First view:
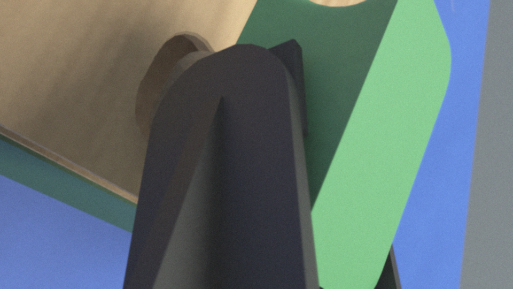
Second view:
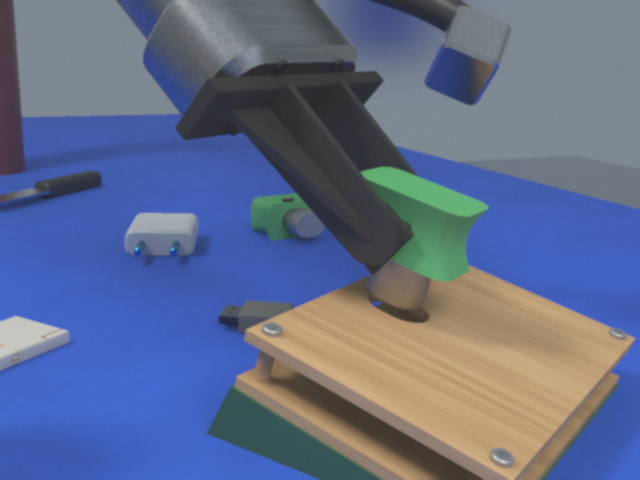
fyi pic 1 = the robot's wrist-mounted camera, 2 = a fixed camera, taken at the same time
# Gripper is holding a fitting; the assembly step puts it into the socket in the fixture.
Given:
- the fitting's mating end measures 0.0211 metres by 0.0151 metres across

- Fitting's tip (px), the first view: x=188, y=107
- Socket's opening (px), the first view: x=180, y=91
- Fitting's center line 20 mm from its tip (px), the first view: x=275, y=122
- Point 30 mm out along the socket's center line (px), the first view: x=316, y=112
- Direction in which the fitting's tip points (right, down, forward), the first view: [-0.76, -0.17, 0.63]
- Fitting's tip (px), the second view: x=394, y=295
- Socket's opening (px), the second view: x=399, y=307
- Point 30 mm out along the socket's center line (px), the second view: x=421, y=227
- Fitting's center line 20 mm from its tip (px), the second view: x=408, y=243
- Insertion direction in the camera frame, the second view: [-0.21, 0.91, 0.37]
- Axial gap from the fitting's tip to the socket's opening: 3.3 mm
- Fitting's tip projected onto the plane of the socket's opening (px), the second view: x=392, y=304
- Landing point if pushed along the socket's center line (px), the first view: x=176, y=105
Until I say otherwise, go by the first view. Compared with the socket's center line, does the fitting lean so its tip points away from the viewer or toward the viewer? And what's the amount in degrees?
0 degrees
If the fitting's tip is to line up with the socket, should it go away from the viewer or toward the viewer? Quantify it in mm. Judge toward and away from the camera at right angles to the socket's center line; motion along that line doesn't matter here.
0.4 mm away
